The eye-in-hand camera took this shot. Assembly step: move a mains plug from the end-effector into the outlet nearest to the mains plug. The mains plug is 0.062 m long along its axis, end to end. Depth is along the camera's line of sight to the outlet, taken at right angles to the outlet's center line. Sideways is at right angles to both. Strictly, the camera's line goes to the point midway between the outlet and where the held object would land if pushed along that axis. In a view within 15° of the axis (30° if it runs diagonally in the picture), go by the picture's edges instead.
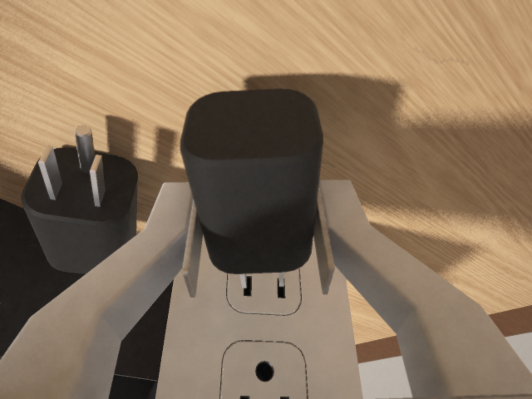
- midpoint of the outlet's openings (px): (264, 274)
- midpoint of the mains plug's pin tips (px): (262, 266)
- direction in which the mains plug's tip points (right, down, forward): [0.03, 0.68, 0.73]
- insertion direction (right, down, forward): [-0.19, 0.57, 0.80]
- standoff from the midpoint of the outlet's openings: 9.6 mm
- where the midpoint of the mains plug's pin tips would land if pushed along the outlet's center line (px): (257, 277)
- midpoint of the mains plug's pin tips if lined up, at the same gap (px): (269, 263)

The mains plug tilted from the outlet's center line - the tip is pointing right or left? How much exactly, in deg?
right, 15°

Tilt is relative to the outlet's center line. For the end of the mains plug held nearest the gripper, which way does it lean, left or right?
left

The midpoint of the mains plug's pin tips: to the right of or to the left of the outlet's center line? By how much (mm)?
left, 1.8 mm

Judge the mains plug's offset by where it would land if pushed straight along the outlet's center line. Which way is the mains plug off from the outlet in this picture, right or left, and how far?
Left, 1.8 mm

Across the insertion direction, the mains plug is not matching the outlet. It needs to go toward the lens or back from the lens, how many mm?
Back from the lens, 2.3 mm.

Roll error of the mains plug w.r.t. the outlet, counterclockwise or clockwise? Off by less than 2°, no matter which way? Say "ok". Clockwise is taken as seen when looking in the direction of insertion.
ok

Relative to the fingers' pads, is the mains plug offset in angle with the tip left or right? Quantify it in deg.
right, 2°

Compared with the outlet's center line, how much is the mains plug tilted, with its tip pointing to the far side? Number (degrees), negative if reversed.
-3

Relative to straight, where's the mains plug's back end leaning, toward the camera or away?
It's leaning away from the camera.
